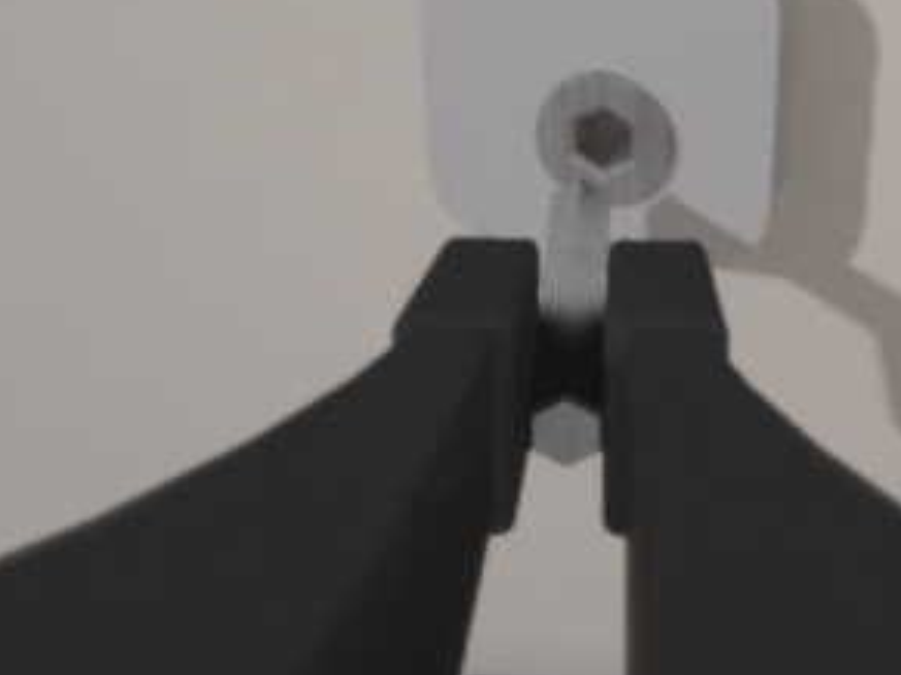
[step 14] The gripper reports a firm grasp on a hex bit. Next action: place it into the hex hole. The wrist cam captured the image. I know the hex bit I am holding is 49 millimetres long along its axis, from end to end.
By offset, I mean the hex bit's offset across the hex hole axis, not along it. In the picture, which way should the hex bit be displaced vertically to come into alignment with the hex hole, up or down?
Up
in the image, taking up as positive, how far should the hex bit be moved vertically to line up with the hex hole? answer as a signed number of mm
+4.5 mm
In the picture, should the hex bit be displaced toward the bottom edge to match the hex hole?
No
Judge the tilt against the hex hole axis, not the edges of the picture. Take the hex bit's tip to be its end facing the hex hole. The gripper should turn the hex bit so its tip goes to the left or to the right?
So the tip goes to the right.
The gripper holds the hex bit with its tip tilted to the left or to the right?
The tip is tilted to the left.
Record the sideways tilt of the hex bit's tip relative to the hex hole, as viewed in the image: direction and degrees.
Left, 15°
